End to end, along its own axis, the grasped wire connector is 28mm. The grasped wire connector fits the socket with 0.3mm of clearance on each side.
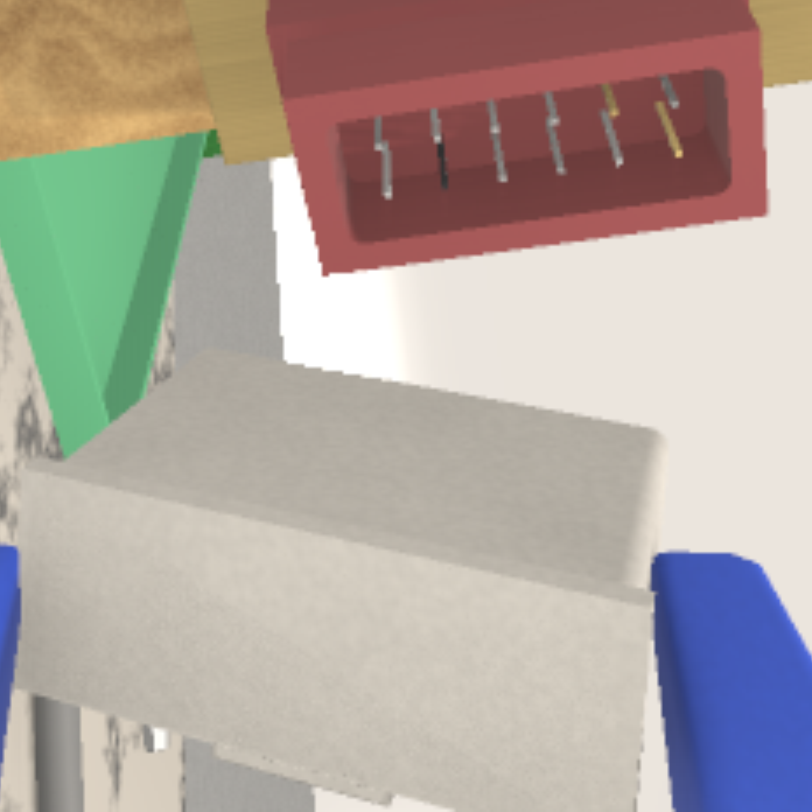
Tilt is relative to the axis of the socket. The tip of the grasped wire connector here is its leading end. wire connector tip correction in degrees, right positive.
-14

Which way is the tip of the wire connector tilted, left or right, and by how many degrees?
Right, 14 degrees

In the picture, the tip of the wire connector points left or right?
right

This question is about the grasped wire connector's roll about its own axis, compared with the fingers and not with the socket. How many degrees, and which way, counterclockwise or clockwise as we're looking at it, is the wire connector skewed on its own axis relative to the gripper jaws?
4 degrees clockwise

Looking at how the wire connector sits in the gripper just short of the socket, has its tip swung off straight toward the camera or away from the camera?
Its tip has swung 26° away from the camera.

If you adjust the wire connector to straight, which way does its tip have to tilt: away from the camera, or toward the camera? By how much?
Toward the camera, 26 degrees

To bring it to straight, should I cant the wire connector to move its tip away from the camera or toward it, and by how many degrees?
Tip toward the camera, 26°

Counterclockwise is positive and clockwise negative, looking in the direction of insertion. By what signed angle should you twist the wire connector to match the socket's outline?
+10°

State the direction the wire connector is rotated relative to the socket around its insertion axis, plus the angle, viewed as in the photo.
clockwise, 10°

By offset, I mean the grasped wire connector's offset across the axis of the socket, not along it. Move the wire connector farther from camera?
No

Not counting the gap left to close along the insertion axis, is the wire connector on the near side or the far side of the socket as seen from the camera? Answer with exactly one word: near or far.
far

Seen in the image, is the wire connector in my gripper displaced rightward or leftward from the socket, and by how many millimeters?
Leftward, 13.9 mm

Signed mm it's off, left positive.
13.9 mm

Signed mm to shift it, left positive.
-13.9 mm
